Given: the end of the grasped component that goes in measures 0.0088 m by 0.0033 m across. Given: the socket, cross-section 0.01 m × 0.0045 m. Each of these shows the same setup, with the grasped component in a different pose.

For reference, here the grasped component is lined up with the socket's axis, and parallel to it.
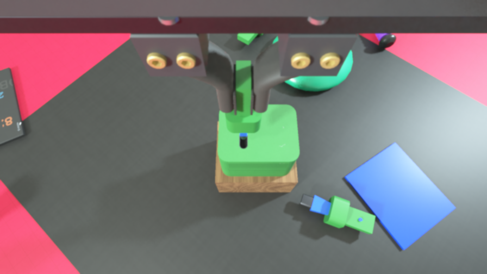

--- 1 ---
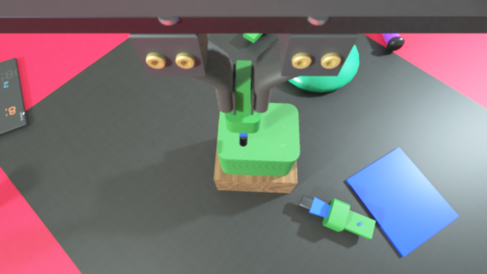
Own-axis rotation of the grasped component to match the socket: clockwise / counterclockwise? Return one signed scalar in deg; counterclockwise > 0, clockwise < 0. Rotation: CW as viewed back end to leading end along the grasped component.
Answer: 0.0
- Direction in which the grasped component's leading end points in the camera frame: [0.00, 0.39, 0.92]

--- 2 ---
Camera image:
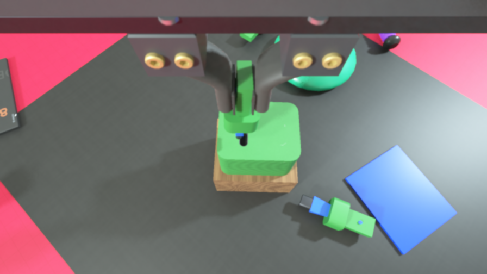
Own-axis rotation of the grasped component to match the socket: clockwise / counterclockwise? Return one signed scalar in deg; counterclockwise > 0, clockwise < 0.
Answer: -3.9
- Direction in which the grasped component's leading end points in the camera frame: [-0.07, 0.39, 0.92]
